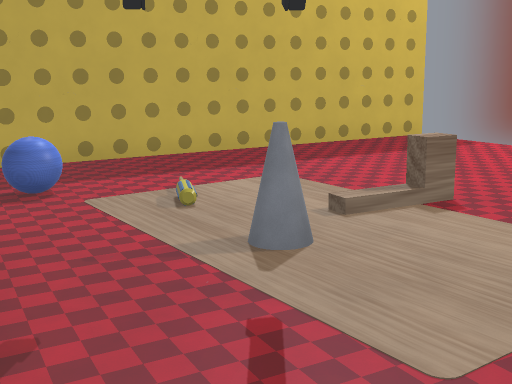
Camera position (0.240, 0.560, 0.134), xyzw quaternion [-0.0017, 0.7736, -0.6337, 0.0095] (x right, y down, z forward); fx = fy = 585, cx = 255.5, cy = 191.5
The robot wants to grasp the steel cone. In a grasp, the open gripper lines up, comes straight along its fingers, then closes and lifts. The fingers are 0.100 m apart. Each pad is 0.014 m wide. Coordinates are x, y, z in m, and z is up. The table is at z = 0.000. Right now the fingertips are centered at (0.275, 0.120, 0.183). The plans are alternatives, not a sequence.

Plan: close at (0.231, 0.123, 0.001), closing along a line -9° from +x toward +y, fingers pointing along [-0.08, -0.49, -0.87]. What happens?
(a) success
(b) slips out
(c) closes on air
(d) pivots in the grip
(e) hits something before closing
e

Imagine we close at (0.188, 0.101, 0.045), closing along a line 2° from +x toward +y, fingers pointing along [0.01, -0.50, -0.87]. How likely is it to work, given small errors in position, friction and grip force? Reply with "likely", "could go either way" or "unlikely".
unlikely
